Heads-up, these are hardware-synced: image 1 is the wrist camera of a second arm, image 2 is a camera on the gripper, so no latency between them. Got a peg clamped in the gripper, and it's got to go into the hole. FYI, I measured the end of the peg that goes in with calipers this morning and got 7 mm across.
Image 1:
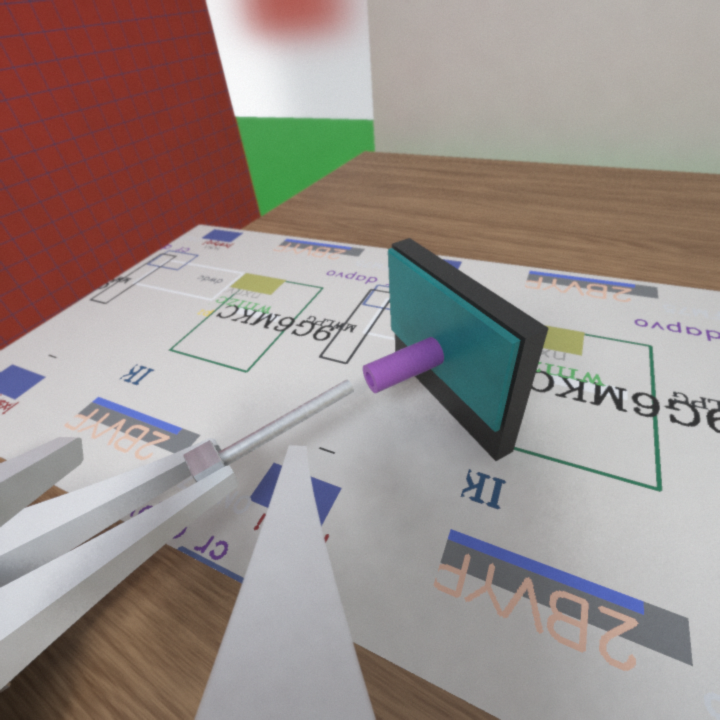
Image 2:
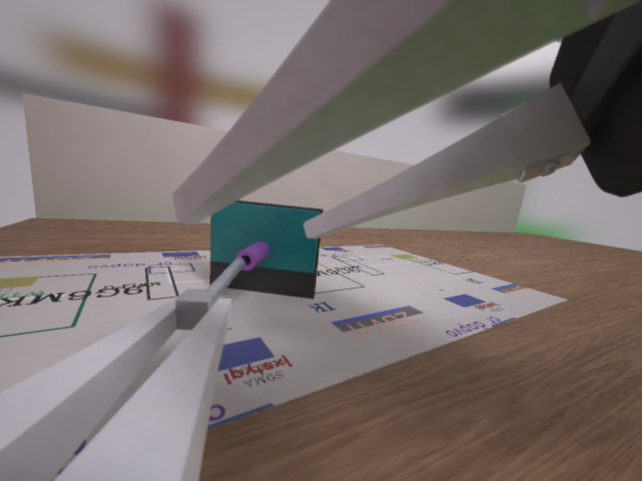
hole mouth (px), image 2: (245,260)
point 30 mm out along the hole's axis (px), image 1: (312,404)
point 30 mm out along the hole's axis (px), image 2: (228,272)
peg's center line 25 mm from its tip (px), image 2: (229,274)
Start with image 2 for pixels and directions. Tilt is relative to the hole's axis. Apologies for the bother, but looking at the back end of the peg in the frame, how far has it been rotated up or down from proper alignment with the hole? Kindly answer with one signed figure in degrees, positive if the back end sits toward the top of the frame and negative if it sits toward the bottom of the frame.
-2°
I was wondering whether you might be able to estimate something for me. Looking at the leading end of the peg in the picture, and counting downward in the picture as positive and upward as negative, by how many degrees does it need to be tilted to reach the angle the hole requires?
+2°
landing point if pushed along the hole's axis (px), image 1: (369,377)
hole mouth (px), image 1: (369,379)
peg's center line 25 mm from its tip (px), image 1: (304,412)
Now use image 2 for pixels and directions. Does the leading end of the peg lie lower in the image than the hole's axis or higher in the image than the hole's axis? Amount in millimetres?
1 mm higher
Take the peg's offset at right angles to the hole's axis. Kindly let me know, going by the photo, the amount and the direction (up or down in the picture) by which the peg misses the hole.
Up, 1 mm
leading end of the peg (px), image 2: (239,262)
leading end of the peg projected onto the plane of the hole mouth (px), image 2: (245,259)
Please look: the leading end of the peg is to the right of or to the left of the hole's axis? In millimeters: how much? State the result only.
0 mm
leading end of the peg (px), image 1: (349,385)
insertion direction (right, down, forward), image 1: [0.88, -0.37, 0.28]
